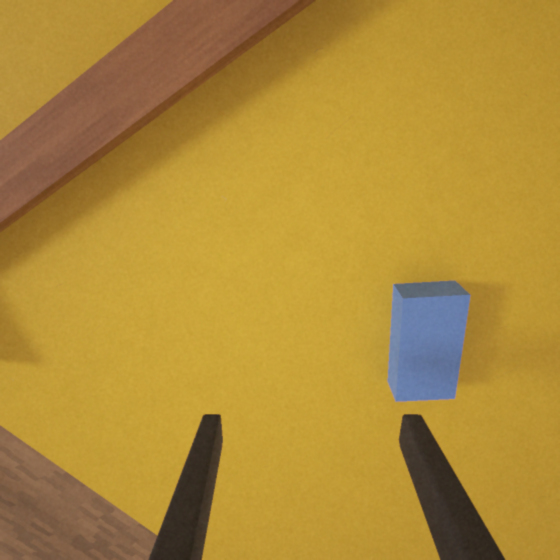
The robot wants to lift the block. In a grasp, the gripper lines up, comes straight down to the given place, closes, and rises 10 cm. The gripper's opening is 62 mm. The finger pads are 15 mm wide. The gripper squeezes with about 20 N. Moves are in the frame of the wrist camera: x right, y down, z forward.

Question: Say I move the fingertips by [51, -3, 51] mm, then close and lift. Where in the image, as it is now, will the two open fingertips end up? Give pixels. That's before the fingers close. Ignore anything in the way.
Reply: [344, 380] and [473, 380]

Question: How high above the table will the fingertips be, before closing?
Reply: 21 mm

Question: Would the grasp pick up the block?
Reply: No.
